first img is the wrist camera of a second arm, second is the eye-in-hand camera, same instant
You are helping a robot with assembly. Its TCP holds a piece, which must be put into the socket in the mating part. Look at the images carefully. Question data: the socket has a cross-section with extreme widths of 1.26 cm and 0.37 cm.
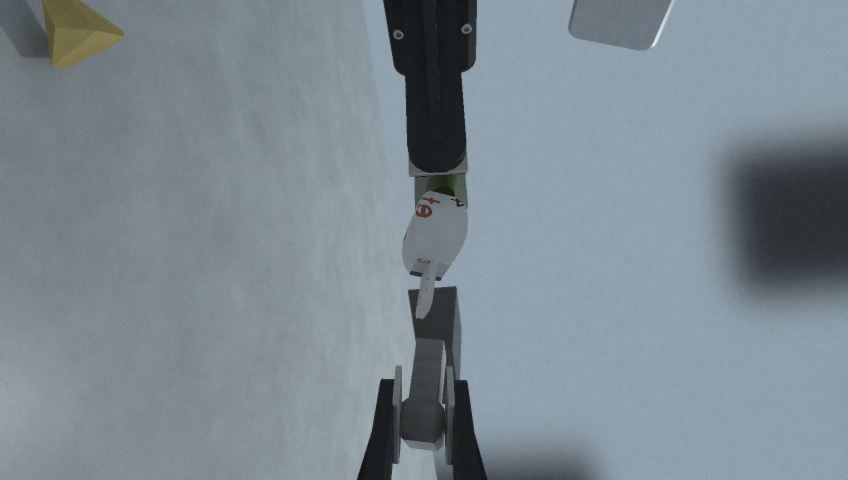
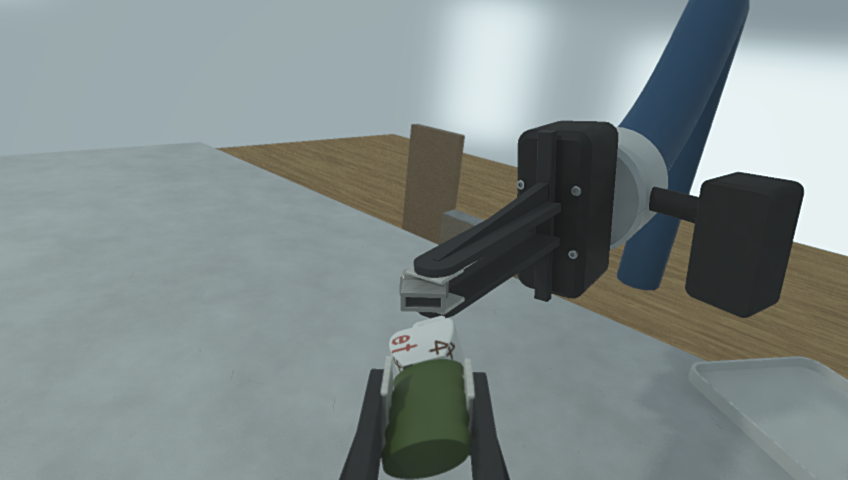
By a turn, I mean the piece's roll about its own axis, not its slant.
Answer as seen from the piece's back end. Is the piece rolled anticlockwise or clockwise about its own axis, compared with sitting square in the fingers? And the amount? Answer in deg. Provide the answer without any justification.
18 deg anticlockwise
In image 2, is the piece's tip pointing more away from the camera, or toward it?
Away
